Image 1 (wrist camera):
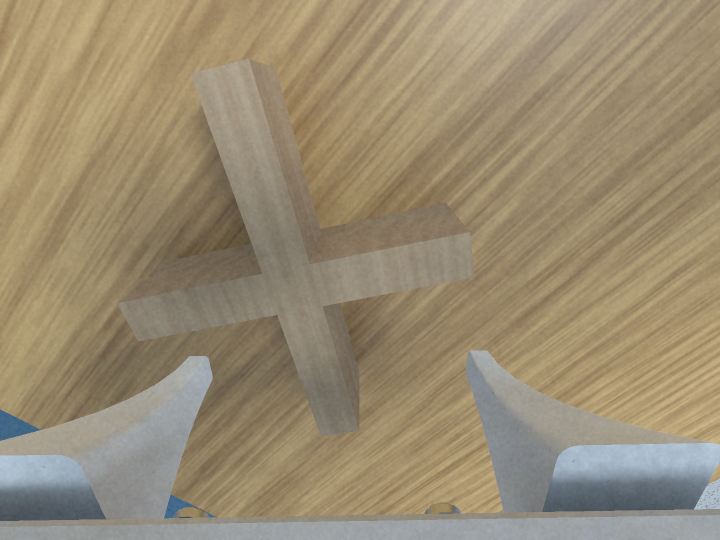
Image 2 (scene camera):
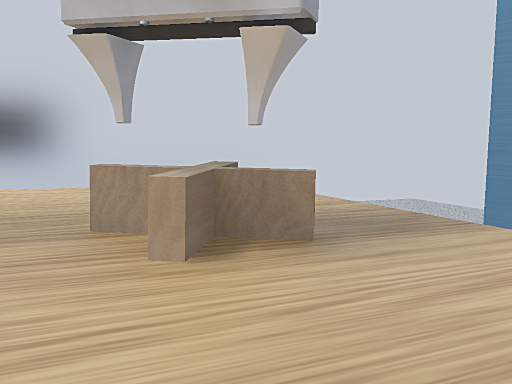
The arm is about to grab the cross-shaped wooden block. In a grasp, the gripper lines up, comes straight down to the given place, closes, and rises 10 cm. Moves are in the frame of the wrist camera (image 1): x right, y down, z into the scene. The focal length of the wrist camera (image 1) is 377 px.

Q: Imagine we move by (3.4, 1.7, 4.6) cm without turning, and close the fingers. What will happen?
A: A finger hits the cross-shaped wooden block on the way in.

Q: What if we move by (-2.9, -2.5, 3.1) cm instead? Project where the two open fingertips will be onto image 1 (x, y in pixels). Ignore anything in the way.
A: (164, 272) and (358, 268)
